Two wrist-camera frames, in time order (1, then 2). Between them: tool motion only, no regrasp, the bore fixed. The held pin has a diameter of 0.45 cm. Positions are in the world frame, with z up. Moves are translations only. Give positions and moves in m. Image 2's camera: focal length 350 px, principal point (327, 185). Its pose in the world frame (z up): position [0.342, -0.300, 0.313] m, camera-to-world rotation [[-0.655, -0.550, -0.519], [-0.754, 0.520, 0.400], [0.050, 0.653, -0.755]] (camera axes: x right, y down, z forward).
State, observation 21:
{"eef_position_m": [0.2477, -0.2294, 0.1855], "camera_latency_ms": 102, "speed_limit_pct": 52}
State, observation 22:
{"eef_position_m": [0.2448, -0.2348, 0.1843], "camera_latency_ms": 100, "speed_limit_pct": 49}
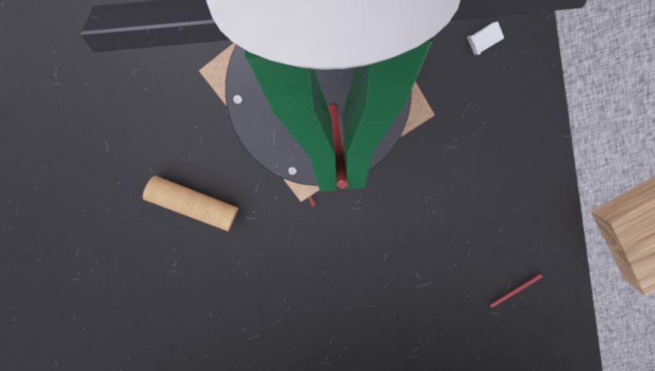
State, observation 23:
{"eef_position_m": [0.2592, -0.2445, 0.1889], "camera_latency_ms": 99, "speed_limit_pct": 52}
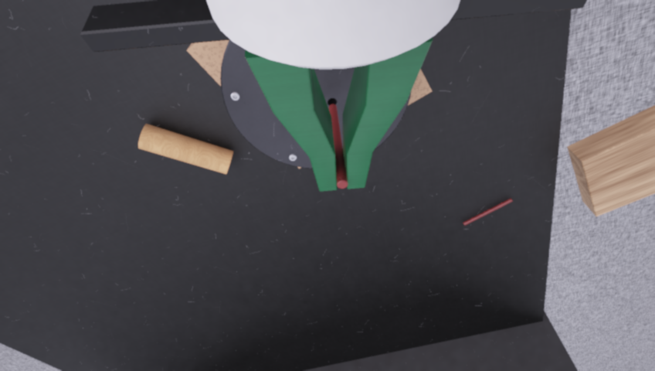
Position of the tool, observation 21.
[0.2477, -0.2294, 0.1855]
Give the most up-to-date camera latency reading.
99 ms
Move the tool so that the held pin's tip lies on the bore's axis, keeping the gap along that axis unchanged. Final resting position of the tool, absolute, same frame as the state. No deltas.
[0.2577, -0.2436, 0.1889]
